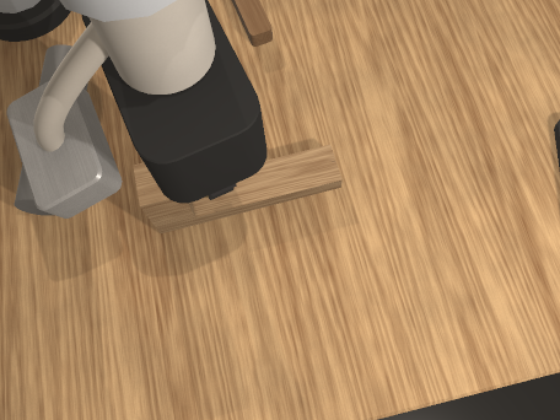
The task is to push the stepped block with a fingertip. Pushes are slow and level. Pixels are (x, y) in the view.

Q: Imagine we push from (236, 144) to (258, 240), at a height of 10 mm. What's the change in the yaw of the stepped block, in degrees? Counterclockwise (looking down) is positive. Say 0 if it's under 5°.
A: -55
